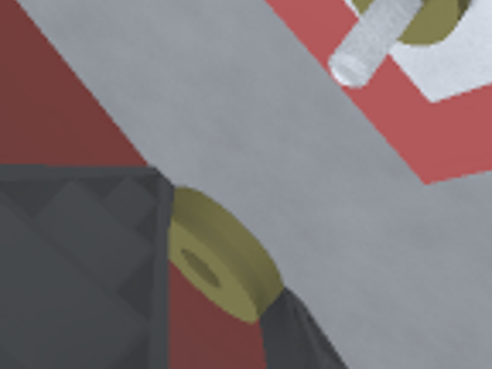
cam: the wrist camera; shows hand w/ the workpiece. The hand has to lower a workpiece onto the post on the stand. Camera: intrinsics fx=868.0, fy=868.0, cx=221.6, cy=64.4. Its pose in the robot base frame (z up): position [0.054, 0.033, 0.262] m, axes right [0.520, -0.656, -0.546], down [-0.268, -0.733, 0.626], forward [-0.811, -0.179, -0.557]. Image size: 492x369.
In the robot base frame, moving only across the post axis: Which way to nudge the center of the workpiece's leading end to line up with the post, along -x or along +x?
+x
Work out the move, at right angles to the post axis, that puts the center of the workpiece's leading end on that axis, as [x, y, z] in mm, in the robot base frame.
[5.1, 2.7, 0.0]
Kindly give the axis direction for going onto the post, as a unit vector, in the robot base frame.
[0.00, 0.00, -1.00]
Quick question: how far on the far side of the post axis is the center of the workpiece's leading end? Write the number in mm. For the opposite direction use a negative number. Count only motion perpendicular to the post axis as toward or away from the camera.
5.7
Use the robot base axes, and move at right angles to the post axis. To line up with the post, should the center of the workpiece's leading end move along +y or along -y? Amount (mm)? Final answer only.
2.7 mm +y
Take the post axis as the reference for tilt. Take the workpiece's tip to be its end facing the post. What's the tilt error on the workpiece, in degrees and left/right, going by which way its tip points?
6.7° right
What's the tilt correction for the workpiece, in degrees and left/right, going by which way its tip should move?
6.7° left
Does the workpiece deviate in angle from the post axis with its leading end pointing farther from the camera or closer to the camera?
Closer
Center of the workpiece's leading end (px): [227, 239]
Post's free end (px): [344, 75]
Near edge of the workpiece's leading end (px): [240, 220]
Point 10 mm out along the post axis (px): [321, 106]
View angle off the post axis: 51.7 deg
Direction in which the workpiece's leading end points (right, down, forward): [0.67, -0.62, 0.41]
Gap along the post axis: 43.4 mm
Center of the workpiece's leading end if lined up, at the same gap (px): [232, 226]
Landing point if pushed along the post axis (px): [337, 90]
